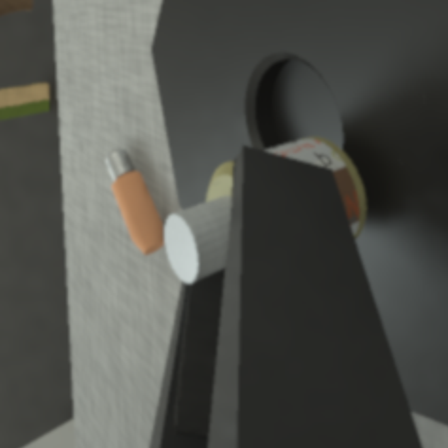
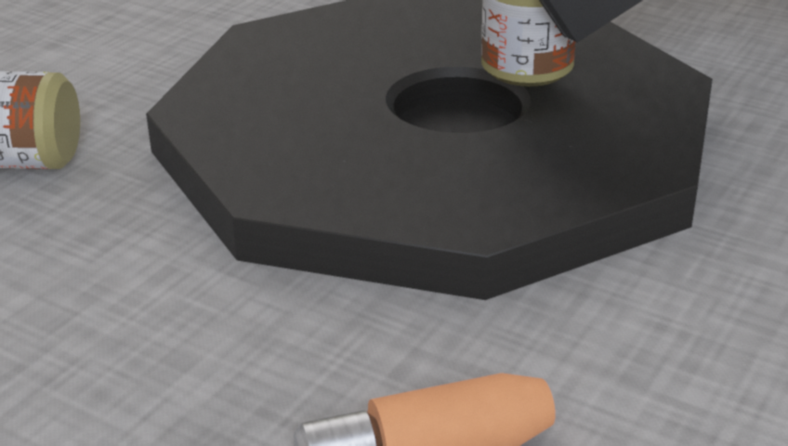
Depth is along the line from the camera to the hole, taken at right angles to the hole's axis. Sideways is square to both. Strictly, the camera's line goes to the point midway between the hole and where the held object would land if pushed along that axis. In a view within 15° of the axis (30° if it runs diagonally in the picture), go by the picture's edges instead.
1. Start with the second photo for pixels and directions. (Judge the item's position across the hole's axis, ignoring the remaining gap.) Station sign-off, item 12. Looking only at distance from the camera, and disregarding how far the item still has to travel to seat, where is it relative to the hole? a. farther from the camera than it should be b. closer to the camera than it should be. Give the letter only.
a

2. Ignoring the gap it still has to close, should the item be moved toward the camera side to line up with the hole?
Yes

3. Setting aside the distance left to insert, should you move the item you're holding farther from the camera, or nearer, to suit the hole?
Nearer

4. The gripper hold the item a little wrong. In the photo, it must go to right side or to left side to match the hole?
Left side

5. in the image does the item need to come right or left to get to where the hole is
left

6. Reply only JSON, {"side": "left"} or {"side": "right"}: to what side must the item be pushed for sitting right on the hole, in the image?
{"side": "left"}
